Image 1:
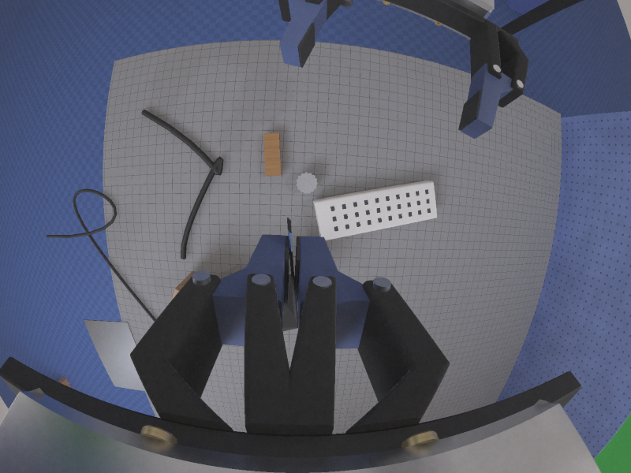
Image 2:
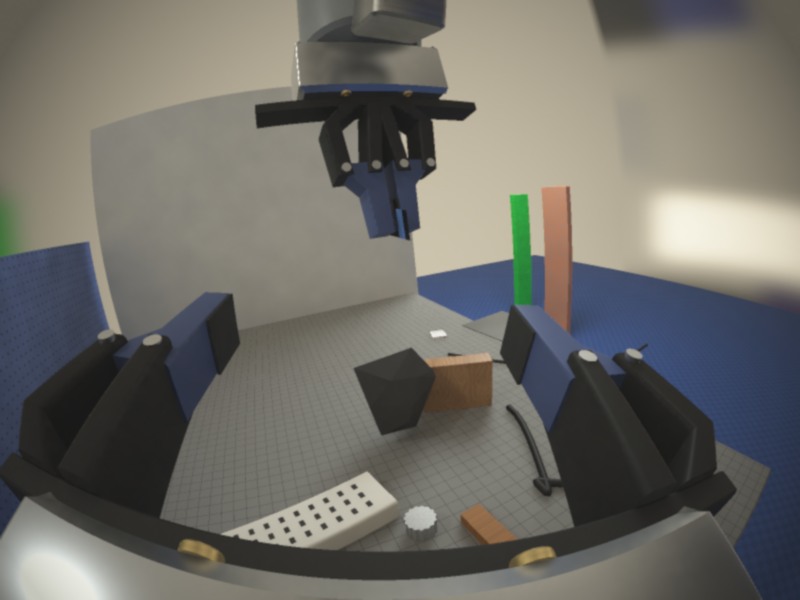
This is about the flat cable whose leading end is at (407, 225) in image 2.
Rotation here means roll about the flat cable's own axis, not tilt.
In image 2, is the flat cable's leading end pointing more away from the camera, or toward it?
Toward
